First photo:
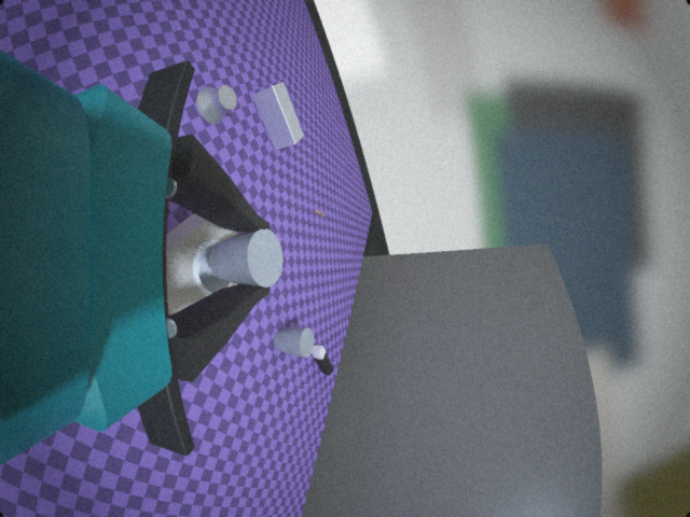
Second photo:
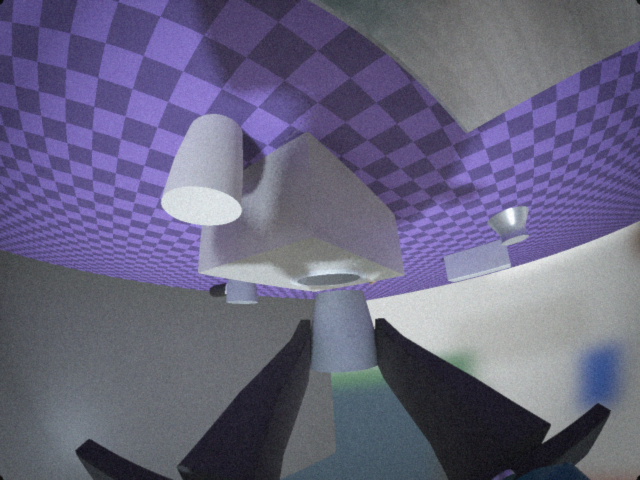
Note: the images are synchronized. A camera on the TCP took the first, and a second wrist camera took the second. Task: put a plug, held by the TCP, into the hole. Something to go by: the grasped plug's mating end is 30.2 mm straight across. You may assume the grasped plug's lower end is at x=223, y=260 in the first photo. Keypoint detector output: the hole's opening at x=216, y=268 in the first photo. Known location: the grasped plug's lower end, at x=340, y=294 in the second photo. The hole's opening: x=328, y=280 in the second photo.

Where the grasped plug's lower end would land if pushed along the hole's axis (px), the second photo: x=338, y=279
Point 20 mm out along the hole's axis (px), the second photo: x=331, y=321
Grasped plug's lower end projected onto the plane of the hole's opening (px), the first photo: x=215, y=261
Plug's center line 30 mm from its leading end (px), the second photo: x=343, y=355
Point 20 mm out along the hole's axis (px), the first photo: x=238, y=267
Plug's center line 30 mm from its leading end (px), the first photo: x=259, y=258

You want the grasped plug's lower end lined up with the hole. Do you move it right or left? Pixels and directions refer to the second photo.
Left

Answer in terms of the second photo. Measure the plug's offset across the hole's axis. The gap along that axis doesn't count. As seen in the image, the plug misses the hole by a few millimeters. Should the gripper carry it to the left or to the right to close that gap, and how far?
To the left, 4.9 mm
